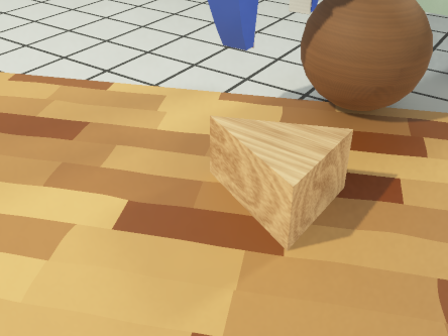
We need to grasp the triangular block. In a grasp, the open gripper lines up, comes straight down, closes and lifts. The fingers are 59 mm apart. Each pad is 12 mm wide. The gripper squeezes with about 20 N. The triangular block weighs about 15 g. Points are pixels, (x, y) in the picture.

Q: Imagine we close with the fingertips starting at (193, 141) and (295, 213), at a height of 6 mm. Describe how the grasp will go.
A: A finger hits the triangular block on the way in.
